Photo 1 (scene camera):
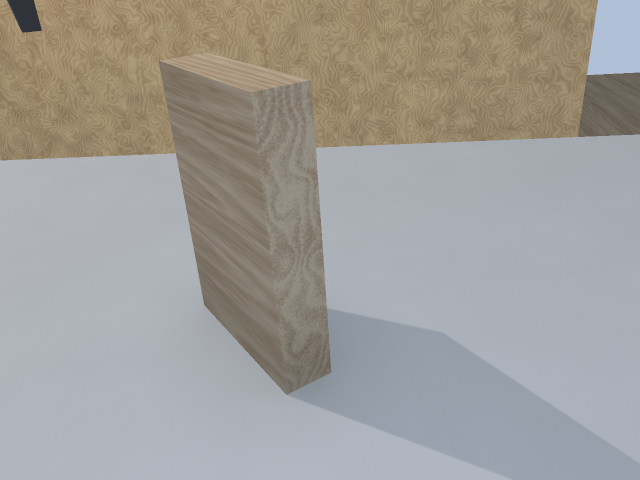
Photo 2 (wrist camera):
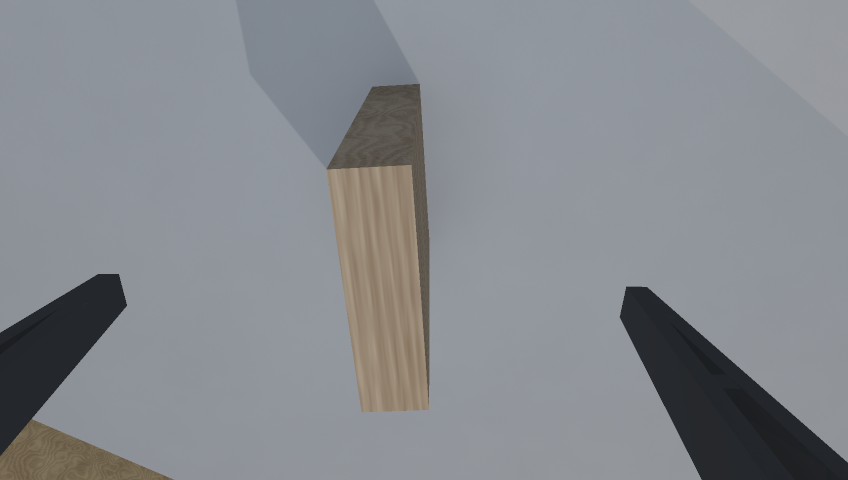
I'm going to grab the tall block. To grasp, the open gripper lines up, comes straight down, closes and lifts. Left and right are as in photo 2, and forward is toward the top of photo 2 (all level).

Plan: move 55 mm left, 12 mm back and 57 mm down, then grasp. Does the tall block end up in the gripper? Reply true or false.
false

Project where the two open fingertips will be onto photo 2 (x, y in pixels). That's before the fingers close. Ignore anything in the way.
[51, 227] and [377, 235]

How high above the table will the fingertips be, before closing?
63 mm
